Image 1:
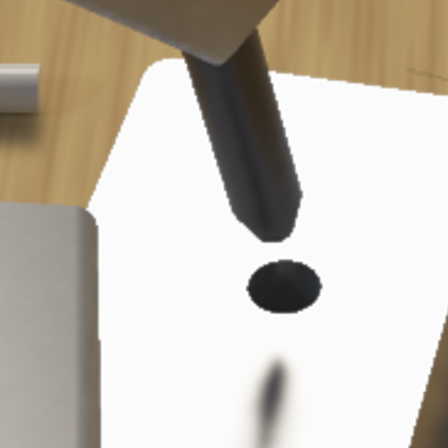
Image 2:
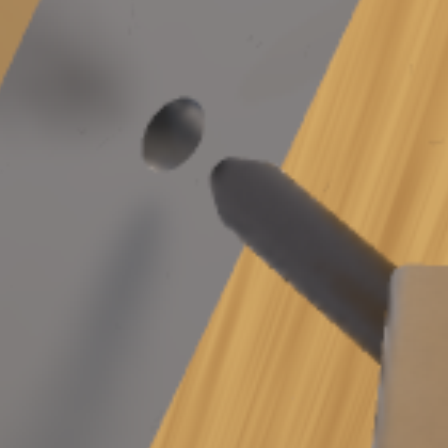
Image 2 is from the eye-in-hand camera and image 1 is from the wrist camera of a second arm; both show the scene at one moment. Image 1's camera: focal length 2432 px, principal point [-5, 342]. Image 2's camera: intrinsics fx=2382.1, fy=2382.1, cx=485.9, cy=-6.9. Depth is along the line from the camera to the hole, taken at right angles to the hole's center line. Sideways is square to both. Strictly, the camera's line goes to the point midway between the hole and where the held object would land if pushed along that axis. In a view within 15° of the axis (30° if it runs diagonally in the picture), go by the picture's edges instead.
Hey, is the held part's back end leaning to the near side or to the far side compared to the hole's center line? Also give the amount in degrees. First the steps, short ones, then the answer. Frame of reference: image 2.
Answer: Tip at [228, 176]
20 mm back along its center line: [362, 292]
If it were straight, that would be at [395, 283]
The difference has a component of 20.4 px to the near side
At about 7.55 px/mm, that's 20.4 / 7.55 = 2.7 mm
Its back end leans asin(2.7 / 20) = 8° that way, so its tip points to the far side
So: near side, 8°
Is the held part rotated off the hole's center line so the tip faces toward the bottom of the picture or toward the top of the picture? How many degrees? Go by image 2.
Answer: up, 6°
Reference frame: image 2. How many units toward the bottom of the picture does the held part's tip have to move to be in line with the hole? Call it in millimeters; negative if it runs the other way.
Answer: -0.5
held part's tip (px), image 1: [274, 228]
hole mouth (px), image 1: [284, 286]
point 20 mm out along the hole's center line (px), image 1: [278, 128]
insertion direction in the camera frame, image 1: [0.11, 0.66, 0.75]
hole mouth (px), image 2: [173, 134]
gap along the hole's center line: 7.9 mm
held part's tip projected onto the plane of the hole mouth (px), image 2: [167, 137]
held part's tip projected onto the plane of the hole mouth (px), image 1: [277, 288]
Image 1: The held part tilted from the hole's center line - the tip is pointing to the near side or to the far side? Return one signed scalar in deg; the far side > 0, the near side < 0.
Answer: 1
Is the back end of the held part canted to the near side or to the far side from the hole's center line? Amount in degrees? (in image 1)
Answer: near side, 1°
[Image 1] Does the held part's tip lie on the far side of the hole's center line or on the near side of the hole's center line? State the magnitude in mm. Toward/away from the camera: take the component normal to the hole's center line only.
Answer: near side, 0.2 mm
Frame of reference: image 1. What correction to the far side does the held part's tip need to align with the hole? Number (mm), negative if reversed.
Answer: 0.2
